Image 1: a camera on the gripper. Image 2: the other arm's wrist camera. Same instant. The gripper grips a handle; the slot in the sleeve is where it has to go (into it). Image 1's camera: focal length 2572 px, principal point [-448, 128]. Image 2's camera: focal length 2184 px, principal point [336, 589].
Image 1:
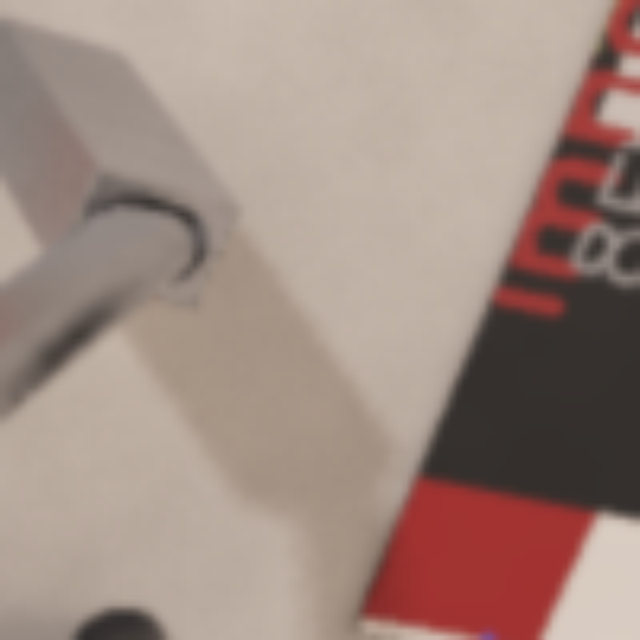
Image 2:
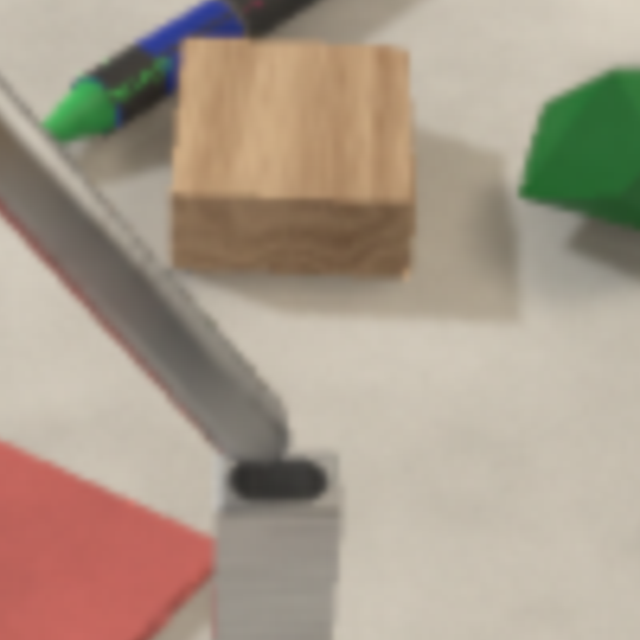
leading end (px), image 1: [155, 231]
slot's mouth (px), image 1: [147, 240]
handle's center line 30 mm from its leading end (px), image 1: [38, 320]
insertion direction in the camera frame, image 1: [-0.06, -0.38, 0.92]
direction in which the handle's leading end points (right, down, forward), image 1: [0.50, -0.20, 0.84]
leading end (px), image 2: [271, 451]
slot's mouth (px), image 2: [278, 480]
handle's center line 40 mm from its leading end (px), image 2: [53, 206]
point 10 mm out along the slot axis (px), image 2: [281, 410]
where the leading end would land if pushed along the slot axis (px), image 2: [270, 468]
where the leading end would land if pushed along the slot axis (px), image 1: [147, 218]

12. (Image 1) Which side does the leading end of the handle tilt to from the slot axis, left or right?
right

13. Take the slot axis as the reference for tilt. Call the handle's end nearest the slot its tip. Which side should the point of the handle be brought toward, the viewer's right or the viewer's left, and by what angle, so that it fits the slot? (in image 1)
The viewer's left, 33.5°

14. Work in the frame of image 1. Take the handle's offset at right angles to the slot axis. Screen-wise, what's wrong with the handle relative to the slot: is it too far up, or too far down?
It's too far up on the screen.

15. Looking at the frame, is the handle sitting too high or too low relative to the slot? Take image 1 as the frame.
Too high

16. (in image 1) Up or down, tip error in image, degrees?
Down 7.9°

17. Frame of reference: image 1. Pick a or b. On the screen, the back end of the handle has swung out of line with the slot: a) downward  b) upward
b

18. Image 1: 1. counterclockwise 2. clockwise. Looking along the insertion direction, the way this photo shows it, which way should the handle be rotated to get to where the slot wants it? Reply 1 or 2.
2

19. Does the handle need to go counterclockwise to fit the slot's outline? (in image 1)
No
